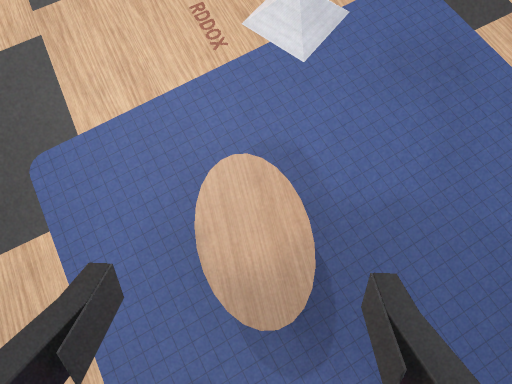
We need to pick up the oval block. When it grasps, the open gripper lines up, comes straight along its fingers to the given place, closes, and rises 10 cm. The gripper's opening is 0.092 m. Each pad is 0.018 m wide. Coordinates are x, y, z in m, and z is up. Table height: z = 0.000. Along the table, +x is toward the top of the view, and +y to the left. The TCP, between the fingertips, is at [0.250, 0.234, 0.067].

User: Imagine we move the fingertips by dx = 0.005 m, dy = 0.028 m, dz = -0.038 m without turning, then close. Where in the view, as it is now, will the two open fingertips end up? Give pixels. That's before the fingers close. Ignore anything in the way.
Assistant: [99, 273] and [282, 279]

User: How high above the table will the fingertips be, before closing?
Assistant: 0.028 m

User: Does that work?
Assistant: No.

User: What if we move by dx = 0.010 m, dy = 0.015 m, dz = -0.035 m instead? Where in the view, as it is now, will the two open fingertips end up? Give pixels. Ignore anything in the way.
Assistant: [122, 262] and [309, 269]

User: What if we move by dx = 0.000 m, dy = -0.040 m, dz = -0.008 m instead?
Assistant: [227, 281] and [464, 290]

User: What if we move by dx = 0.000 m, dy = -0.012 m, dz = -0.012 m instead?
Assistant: [161, 281] and [387, 290]

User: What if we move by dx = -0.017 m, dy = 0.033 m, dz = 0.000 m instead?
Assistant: [22, 329] and [275, 340]
